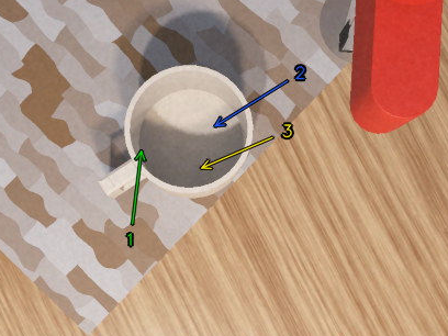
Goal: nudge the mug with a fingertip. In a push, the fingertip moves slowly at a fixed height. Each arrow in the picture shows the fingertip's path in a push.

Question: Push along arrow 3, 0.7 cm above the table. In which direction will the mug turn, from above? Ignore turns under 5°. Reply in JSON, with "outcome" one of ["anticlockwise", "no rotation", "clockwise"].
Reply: {"outcome": "clockwise"}
